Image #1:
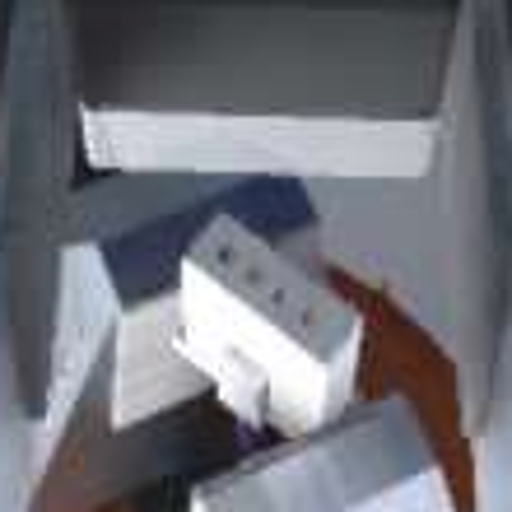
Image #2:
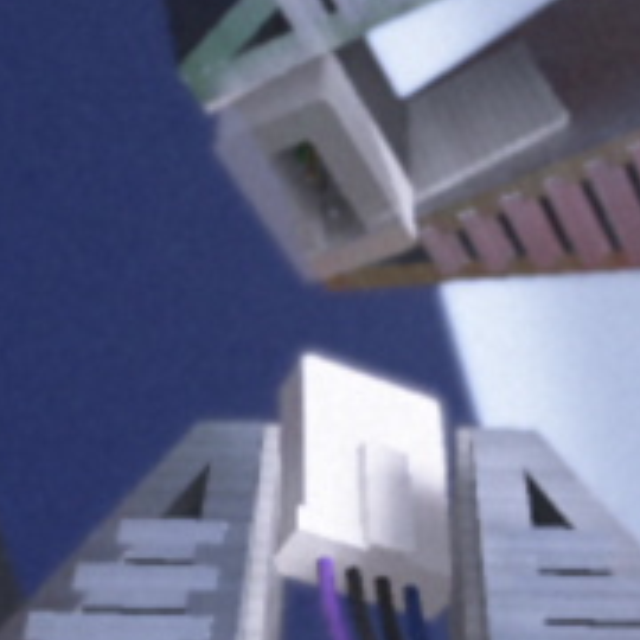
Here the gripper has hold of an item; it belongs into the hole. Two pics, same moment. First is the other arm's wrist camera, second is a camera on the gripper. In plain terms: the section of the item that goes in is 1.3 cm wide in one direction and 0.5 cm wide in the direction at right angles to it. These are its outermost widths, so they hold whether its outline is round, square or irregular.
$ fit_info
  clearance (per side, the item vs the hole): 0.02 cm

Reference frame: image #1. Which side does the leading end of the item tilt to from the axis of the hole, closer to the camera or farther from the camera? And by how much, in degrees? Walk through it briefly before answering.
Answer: Leading end at (271, 286)
10 mm back along its center line: (269, 334)
If it were straight, that would be at (270, 329)
The difference has a component of 5.6 px closer to the camera
At about 13.57 px/mm, that's 5.6 / 13.57 = 0.4 mm
Its tail end leans asin(0.4 / 10) = 2° that way, so its leading end points farther from the camera
Answer: Farther, 2°

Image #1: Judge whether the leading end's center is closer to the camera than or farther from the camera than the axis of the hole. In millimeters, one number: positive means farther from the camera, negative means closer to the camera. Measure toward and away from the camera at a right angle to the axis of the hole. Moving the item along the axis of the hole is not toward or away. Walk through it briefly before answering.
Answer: Image #1: leading end at (271, 286), hole at (259, 73)
Image #2: leading end at (358, 395), hole at (316, 196)
Let g be the gap along the axis, d the offset away from image #1's camera, and s the offset to the right in image #1
s ≈ 1.2 mm
In image #1 it looks 14.8 mm out along the axis: 0.4 g - 0.92 d + 0.01 s = 14.8
In image #2 it looks 16.8 mm out along the axis: 0.63 g + 0.38 d + 0.68 s = 16.8
Solving: g = 27.8 mm, d = -4.0 mm
Answer: -4.0

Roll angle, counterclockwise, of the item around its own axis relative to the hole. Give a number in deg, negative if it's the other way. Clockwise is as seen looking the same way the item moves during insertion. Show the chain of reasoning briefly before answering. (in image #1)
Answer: Across its leading end, its midline runs from (200, 232) to (345, 342)
Matched to the hole, that would run from (181, 283) to (361, 289)
So it's rolled about 35° counterclockwise
Answer: 35

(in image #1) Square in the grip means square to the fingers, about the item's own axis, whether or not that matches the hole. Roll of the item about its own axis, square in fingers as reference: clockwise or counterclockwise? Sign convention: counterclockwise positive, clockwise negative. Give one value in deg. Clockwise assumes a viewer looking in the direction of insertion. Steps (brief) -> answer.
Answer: Across its leading end, its midline runs from (200, 232) to (345, 342)
Square in the fingers, that would run from (233, 206) to (311, 371)
So it's rolled about 28° clockwise
Answer: -28

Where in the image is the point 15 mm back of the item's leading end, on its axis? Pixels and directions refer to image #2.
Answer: (365, 534)

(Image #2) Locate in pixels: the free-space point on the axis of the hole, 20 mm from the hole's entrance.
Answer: (311, 337)

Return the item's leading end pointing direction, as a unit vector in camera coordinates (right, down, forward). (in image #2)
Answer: [-0.01, -0.67, 0.75]

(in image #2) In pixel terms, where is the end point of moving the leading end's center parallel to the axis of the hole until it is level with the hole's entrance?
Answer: (358, 190)

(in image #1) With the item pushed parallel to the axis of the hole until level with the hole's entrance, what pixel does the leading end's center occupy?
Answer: (277, 137)
